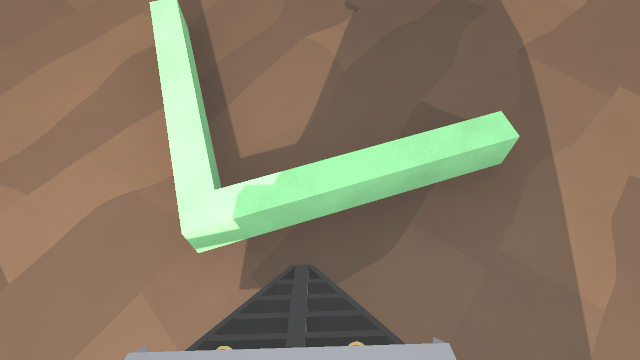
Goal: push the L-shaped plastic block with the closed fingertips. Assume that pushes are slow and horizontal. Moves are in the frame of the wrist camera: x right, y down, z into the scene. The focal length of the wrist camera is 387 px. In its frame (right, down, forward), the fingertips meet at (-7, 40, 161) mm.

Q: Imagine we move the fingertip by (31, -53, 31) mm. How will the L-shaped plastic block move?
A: It slides, and turns counterclockwise by about 15° (seen from above).

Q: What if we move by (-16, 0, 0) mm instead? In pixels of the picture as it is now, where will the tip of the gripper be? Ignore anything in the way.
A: (265, 276)
